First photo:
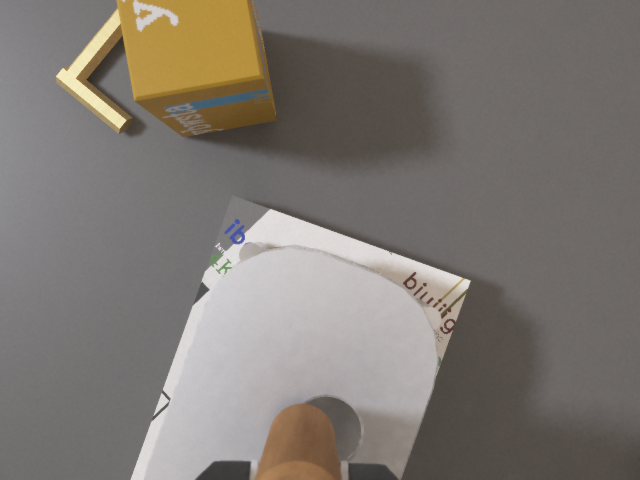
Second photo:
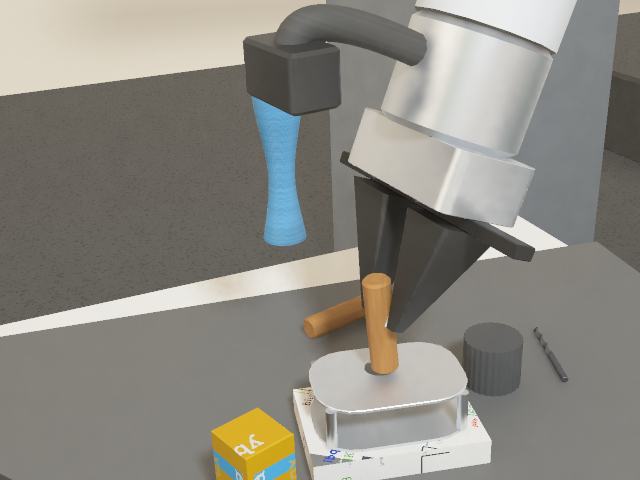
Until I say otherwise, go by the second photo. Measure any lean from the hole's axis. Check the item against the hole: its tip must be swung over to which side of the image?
Left
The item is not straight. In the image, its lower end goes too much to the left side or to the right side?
right
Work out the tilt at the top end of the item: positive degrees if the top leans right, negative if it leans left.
-5°
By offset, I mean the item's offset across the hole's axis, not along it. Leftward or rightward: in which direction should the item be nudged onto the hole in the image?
Leftward
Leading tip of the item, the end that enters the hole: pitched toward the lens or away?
Away
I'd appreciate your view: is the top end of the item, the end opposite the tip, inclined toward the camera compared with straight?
Yes
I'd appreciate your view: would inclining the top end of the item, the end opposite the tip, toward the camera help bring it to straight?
No
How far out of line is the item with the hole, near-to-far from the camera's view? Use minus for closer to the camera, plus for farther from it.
-4.2 mm
